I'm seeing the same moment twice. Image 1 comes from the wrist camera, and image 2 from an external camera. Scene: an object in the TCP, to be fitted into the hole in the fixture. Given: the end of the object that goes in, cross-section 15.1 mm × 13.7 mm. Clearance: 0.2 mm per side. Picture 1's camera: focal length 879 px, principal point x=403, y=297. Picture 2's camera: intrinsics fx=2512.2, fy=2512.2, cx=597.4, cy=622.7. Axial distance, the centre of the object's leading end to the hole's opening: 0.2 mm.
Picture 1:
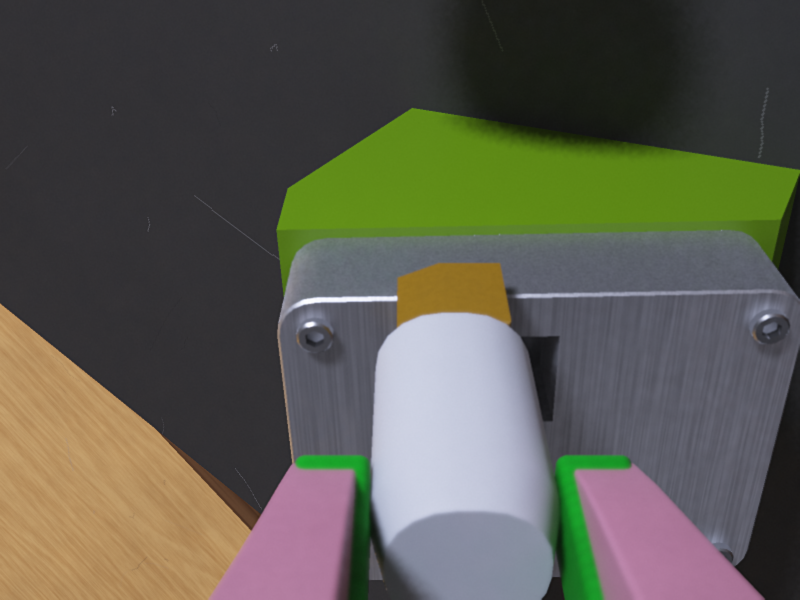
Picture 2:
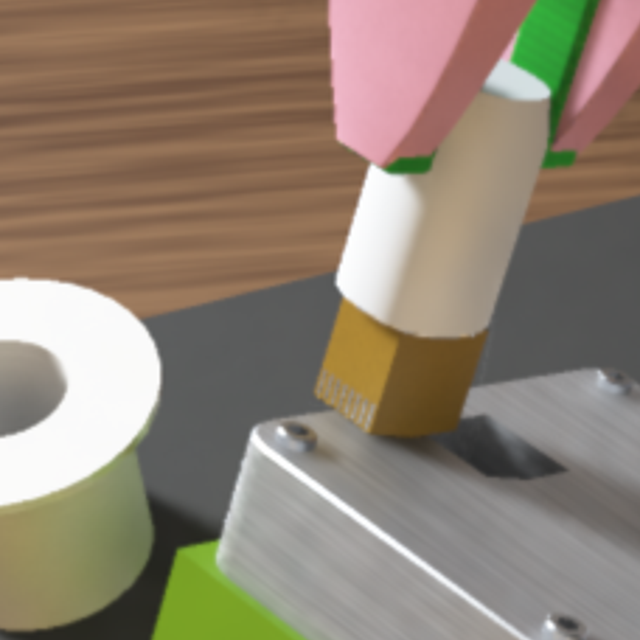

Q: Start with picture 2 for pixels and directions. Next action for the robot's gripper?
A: Shift the object 15.4 mm to the right. Then push it straight in.
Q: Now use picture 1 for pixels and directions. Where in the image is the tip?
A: x=447, y=309
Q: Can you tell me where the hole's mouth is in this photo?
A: x=507, y=380
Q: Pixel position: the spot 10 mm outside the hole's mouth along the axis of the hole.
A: x=515, y=425
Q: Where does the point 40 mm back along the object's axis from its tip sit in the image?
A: x=464, y=523
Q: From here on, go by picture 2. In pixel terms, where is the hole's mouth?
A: x=492, y=449
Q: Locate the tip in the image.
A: x=379, y=409
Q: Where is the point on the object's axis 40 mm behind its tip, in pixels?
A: x=470, y=119
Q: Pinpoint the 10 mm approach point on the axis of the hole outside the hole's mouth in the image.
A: x=515, y=380
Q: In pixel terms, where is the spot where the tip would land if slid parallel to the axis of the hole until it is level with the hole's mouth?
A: x=378, y=410
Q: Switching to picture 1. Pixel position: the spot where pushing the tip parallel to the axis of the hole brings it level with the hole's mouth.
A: x=447, y=309
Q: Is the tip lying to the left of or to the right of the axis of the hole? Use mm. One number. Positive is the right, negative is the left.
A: -7.2
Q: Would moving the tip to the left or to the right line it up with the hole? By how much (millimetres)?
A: Right, 7.2 mm
